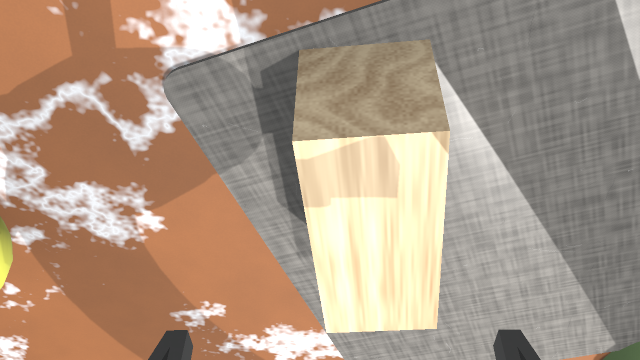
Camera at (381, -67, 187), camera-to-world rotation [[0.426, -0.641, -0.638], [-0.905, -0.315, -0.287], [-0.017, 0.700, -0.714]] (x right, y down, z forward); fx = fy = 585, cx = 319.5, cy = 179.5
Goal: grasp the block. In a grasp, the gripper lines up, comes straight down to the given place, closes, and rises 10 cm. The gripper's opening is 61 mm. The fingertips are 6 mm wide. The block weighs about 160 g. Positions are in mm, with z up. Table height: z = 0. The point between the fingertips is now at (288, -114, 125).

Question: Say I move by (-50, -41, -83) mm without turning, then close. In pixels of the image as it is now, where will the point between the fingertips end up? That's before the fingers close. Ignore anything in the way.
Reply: (377, 229)

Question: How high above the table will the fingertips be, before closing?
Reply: 42 mm

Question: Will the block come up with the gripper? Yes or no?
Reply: Yes

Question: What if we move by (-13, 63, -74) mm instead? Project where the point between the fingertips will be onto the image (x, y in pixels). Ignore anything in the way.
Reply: (110, 64)

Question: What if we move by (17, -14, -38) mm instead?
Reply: (427, 172)
